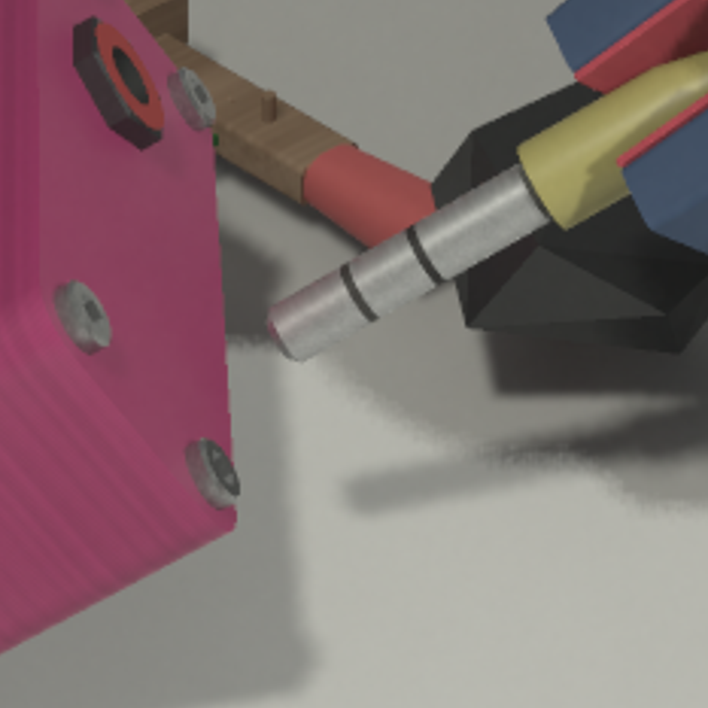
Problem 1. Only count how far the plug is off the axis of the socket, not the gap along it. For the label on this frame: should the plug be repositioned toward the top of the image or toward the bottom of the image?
Top

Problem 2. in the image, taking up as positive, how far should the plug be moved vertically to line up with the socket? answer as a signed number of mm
+30 mm

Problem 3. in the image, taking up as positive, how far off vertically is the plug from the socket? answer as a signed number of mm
-30 mm

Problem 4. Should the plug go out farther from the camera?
Yes

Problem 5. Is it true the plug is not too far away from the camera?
Yes

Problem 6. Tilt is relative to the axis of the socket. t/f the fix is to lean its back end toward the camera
true

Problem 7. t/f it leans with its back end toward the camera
false

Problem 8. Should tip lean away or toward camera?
away
